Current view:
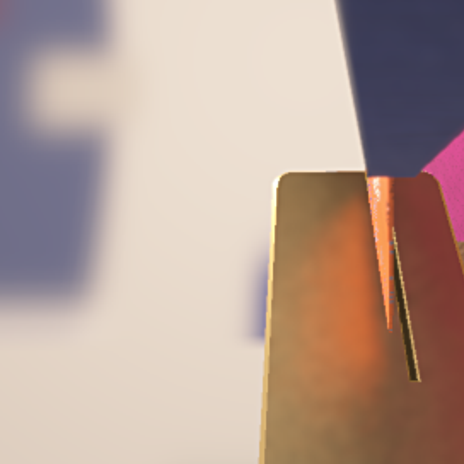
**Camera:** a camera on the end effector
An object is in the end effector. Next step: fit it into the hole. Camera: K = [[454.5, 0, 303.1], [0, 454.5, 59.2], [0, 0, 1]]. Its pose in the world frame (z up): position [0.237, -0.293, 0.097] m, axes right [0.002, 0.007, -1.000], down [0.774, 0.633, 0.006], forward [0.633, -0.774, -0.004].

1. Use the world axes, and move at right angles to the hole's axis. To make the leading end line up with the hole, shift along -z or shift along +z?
-z
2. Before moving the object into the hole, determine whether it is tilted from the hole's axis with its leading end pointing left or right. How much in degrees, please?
right, 7.6°
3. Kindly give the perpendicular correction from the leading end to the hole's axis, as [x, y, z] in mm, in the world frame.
[0.0, 5.9, -6.5]
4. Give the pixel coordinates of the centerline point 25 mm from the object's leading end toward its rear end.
[374, 183]
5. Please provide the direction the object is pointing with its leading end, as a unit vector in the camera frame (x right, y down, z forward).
[0.11, 0.83, 0.55]
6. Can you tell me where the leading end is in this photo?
[376, 239]
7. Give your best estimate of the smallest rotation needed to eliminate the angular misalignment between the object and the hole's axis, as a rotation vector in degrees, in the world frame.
[0, -6, -5]
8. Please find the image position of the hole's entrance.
[396, 274]
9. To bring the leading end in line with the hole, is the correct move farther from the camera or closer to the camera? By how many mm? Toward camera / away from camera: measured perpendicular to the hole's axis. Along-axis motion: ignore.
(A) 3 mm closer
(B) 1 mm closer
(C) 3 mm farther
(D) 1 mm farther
A
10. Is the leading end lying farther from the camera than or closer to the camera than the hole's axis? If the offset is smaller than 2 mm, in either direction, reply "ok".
farther
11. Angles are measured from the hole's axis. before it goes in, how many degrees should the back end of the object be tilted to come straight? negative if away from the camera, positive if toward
+3.0°
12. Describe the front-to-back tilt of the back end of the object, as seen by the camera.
Leaning away from the camera
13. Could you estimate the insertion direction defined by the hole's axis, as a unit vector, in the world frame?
[1.00, 0.00, 0.00]
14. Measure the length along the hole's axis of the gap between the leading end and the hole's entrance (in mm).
10 mm
